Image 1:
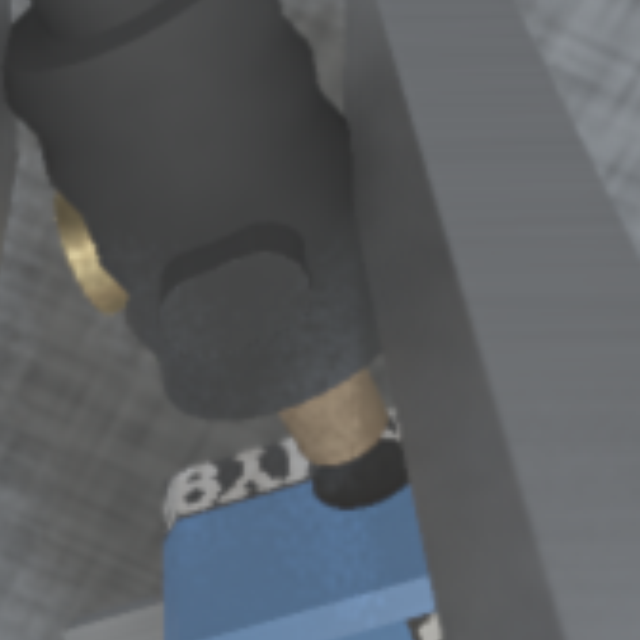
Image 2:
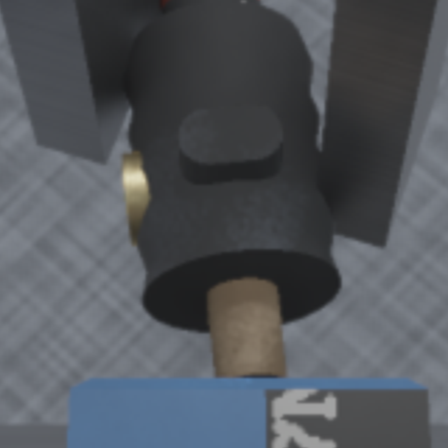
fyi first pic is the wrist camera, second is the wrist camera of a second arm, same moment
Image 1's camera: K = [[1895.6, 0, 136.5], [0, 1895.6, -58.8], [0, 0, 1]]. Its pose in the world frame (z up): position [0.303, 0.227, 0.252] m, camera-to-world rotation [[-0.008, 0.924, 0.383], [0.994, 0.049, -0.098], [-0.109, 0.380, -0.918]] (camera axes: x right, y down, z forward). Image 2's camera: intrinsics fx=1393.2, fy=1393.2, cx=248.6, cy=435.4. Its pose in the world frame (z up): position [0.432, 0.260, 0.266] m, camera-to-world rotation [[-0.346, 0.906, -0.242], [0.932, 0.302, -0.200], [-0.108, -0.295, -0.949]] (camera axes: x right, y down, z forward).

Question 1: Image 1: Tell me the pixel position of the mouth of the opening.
(364, 472)

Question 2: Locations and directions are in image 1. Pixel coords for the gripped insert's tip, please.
(344, 433)

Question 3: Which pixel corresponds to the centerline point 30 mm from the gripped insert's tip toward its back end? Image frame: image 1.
(177, 108)

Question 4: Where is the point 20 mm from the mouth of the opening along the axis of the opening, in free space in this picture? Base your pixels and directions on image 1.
(282, 255)

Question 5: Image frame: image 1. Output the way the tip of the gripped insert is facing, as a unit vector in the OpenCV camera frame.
[0.43, 0.85, 0.30]

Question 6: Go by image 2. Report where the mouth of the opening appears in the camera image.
(255, 424)

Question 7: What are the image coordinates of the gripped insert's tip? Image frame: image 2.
(252, 386)

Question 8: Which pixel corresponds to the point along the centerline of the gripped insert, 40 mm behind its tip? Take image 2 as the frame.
(215, 50)

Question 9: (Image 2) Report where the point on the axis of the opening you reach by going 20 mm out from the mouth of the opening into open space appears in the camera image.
(254, 246)

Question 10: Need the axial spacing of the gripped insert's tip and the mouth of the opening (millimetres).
4.1 mm

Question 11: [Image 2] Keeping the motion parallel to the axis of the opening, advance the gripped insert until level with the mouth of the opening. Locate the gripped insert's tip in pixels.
(252, 424)

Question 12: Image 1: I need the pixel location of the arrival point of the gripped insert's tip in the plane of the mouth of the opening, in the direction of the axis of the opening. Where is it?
(360, 475)

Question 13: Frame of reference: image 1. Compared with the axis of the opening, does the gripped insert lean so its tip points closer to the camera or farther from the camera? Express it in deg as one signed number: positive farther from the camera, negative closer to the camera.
-1

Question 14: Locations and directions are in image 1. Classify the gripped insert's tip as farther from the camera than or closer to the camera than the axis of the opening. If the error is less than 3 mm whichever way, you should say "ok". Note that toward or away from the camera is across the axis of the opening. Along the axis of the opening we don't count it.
ok

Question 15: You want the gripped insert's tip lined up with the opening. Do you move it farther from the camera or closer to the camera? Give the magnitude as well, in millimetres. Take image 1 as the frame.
farther, 0.2 mm

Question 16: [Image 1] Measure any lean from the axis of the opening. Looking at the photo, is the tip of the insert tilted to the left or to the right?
To the right.
